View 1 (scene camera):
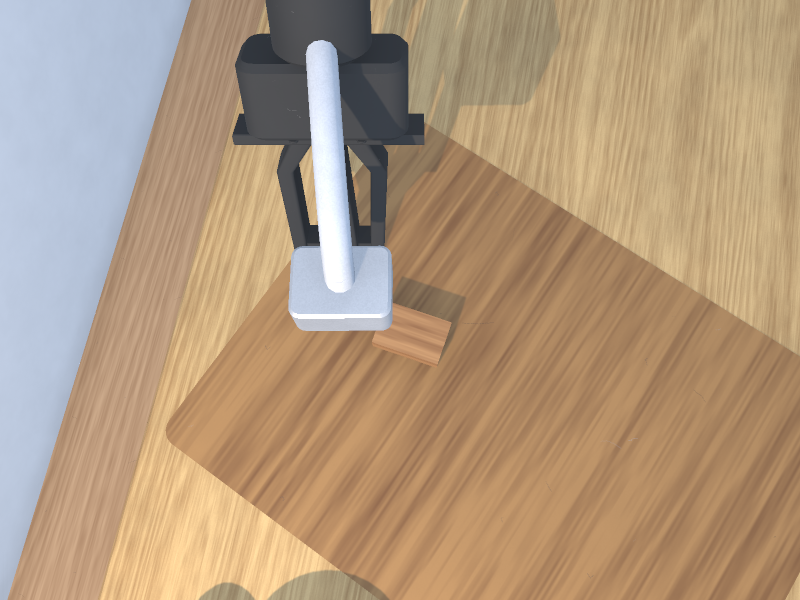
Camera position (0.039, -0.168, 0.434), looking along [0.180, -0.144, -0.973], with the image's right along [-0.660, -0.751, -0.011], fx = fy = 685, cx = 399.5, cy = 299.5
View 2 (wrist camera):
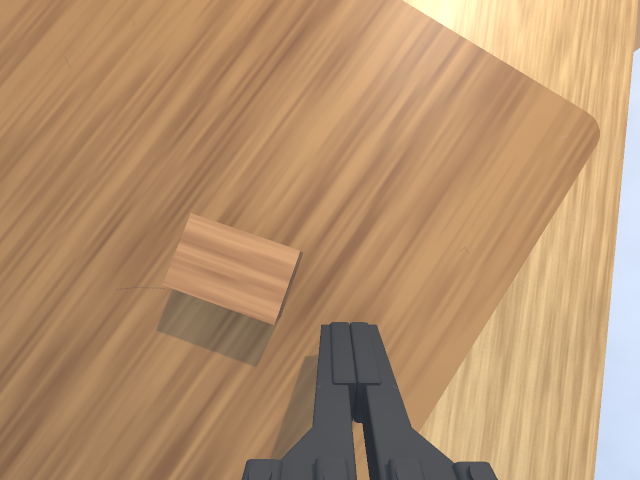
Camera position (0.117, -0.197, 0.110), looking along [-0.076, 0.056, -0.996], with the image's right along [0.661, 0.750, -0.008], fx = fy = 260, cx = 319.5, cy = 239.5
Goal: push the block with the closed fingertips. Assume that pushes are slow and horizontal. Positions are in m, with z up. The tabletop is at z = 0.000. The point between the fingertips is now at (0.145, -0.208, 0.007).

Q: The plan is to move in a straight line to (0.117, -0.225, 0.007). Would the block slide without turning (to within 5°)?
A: No

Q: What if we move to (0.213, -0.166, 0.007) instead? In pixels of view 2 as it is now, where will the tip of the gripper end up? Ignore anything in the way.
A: (556, 404)

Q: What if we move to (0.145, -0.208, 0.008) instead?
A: (348, 341)

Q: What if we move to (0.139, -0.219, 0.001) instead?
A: (316, 343)
